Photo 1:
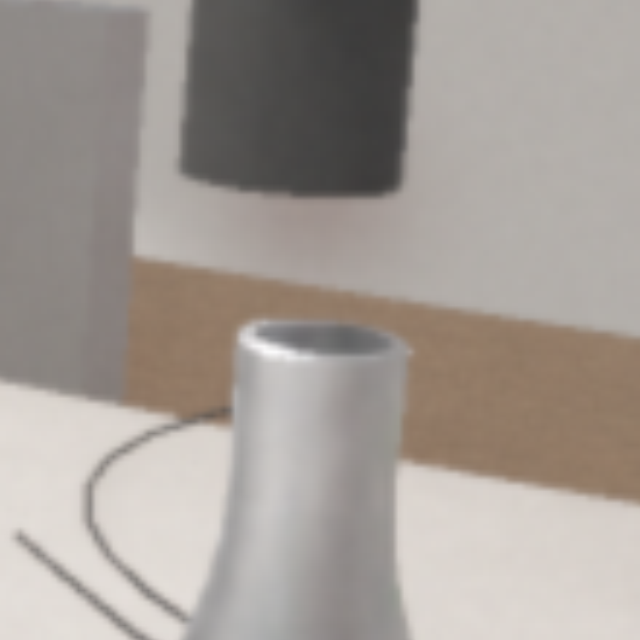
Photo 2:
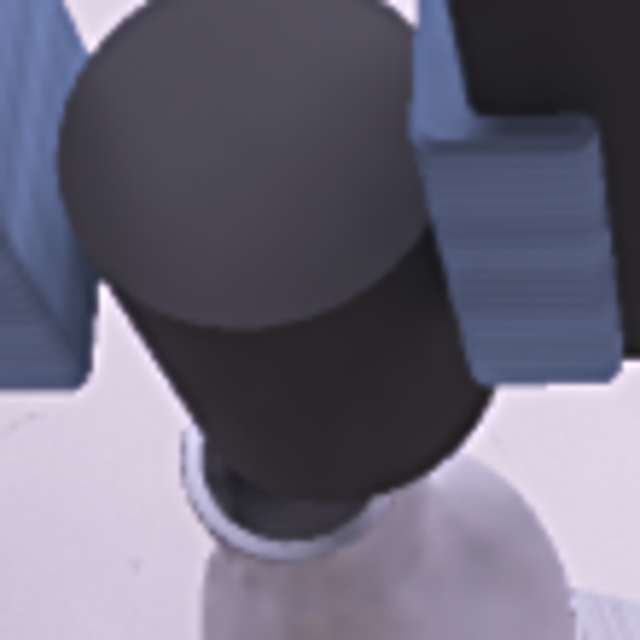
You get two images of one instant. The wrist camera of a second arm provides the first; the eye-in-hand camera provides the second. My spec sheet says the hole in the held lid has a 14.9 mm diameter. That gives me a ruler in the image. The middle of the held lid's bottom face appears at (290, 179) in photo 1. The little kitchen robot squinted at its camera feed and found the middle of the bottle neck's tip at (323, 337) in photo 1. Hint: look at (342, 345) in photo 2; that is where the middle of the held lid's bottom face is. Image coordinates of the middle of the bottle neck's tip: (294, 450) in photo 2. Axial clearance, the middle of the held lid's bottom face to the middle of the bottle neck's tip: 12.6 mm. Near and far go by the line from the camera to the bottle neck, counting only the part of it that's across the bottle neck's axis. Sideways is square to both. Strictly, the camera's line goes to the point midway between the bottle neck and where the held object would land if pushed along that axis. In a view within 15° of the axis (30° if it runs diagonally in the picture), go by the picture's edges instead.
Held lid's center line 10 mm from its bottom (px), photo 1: (299, 62)
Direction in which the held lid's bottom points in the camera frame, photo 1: [-0.09, 0.99, 0.14]
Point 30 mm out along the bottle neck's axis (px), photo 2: (200, 274)
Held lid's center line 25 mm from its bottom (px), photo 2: (268, 173)
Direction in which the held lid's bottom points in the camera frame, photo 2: [0.04, 0.38, 0.92]
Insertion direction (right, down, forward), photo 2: [0.04, 0.38, 0.92]
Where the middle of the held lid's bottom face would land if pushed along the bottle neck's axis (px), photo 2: (371, 414)
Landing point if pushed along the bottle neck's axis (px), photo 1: (278, 324)
